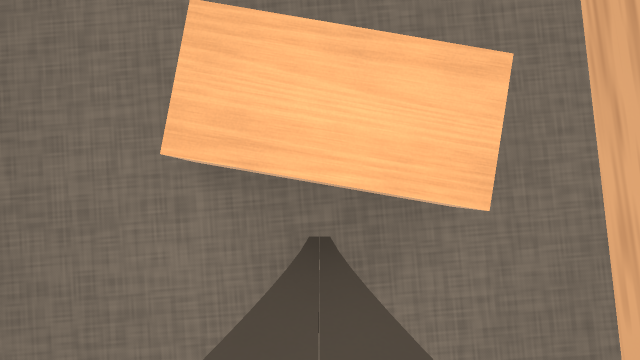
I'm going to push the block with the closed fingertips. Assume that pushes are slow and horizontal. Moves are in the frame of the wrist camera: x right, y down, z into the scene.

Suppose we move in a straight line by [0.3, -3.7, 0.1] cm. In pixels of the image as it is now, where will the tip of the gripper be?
[329, 146]

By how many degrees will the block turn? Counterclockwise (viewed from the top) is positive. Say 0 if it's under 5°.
0
